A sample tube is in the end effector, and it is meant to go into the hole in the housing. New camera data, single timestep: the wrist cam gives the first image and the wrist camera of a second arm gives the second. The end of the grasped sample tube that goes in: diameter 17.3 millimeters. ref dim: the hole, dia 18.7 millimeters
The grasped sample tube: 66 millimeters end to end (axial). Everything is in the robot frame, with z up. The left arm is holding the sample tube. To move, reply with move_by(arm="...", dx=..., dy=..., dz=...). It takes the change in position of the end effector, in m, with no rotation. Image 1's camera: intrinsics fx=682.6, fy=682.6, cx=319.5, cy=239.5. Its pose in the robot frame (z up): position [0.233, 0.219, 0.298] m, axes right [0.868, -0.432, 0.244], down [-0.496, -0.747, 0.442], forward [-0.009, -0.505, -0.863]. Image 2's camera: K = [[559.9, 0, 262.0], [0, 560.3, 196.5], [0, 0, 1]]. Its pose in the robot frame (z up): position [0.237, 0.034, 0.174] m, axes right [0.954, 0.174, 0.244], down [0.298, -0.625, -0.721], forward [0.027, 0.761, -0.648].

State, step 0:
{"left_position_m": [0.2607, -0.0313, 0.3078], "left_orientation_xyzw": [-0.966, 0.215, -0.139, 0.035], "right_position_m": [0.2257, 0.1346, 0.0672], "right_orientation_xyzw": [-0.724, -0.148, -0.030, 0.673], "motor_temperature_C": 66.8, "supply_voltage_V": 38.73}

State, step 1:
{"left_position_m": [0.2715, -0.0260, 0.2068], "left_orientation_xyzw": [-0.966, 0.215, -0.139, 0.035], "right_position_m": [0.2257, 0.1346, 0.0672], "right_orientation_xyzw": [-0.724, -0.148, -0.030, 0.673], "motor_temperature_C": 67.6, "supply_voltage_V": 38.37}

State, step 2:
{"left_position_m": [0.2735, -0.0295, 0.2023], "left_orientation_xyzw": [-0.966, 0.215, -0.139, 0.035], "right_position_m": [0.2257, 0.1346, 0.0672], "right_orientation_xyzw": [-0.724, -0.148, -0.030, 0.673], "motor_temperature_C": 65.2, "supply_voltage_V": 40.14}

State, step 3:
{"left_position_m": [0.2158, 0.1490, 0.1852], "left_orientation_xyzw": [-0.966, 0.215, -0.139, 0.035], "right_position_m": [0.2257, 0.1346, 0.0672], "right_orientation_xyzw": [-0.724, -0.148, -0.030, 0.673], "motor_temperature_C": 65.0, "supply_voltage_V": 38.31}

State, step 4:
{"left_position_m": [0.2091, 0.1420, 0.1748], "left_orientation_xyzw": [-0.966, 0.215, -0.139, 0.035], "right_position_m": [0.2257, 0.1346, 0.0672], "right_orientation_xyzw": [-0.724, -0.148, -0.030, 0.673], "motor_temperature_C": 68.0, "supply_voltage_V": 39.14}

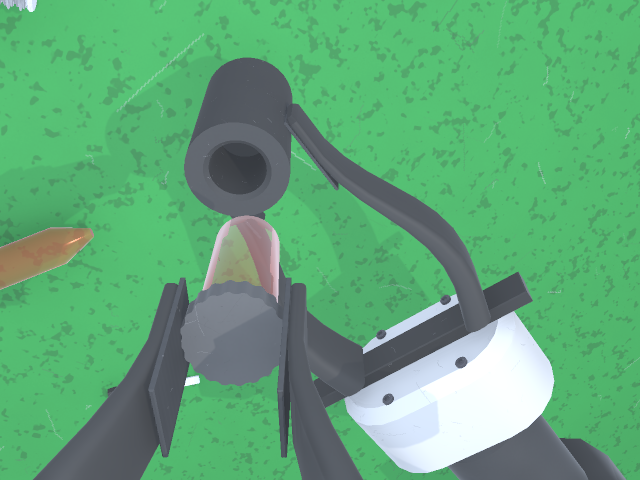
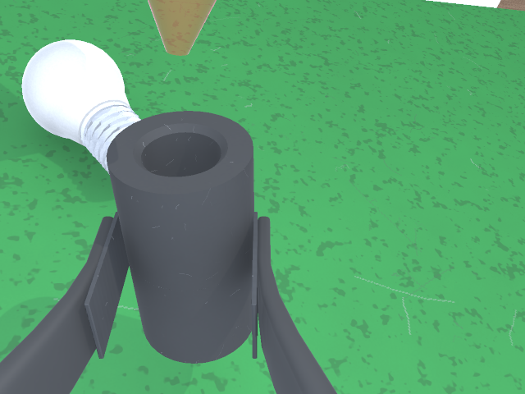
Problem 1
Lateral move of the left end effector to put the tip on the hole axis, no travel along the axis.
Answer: move_by(arm="left", dx=-0.0035, dy=0.0058, dz=-0.0009)

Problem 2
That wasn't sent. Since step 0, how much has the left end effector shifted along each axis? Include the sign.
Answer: [-0.0516, 0.1733, -0.1330]
